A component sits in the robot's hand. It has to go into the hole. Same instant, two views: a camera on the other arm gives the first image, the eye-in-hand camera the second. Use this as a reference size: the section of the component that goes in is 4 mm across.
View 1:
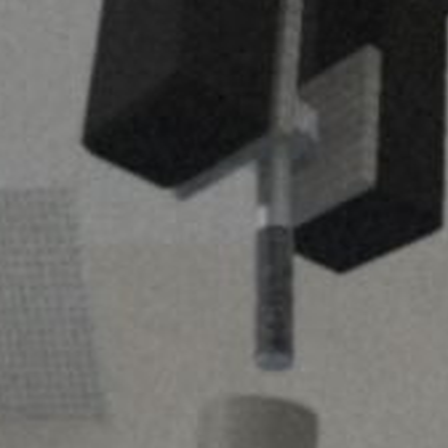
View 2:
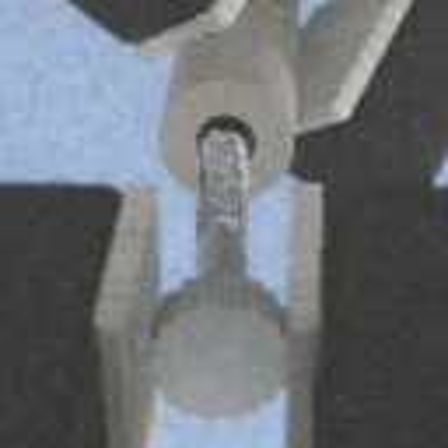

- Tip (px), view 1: [274, 364]
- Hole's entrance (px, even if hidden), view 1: [258, 417]
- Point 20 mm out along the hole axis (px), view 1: [273, 235]
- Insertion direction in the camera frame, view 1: [-0.04, 0.93, -0.35]
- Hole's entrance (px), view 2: [226, 142]
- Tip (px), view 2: [223, 149]
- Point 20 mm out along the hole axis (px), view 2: [209, 267]
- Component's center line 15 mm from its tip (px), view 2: [221, 253]
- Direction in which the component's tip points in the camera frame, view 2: [-0.09, -0.48, 0.87]
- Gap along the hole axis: 5 mm
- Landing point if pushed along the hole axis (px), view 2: [226, 122]
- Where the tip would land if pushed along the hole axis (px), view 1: [270, 412]

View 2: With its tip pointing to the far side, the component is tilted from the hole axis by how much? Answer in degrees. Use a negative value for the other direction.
-2.3

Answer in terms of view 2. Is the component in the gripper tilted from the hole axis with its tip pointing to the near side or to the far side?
Near side

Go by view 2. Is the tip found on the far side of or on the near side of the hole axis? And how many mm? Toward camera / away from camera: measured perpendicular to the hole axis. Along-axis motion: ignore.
2 mm to the near side

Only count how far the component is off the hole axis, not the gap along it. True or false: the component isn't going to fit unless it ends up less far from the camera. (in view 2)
False

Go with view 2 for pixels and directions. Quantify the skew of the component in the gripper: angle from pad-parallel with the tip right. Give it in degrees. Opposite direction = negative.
-3.1
